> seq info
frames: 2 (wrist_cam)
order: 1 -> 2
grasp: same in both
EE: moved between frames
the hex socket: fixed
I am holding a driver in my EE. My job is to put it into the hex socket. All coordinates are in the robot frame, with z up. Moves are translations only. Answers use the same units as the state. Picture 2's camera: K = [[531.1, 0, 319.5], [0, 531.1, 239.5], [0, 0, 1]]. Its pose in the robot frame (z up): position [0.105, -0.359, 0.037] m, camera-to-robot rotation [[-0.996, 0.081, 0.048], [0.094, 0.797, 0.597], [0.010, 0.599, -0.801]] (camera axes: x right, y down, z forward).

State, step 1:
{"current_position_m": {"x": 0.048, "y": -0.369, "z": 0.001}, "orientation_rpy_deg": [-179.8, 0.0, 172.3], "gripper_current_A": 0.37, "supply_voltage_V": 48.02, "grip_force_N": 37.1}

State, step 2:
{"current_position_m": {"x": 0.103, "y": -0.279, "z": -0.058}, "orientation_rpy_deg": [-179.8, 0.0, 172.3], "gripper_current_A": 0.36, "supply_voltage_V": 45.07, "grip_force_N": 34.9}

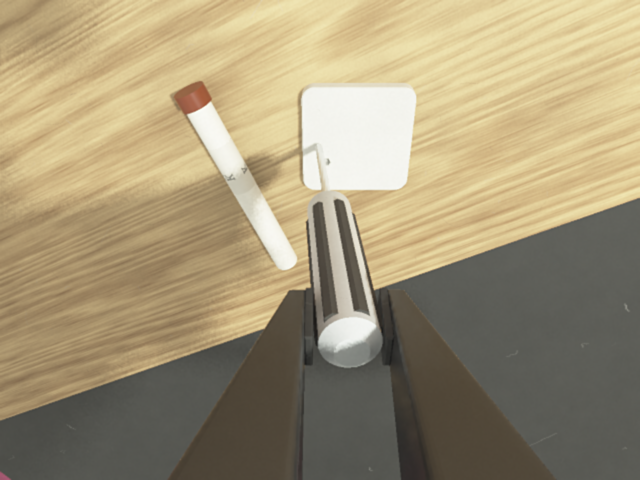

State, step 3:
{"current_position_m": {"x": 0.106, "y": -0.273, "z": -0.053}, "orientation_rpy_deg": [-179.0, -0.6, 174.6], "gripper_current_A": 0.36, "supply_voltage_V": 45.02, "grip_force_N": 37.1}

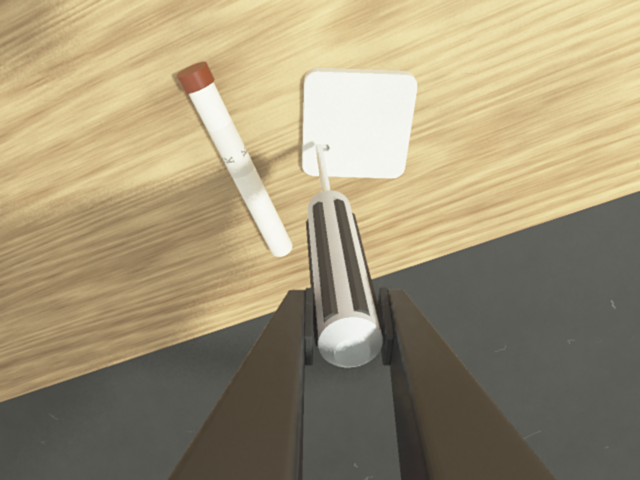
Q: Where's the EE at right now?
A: {"x": 0.106, "y": -0.273, "z": -0.053}
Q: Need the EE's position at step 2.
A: {"x": 0.103, "y": -0.279, "z": -0.058}
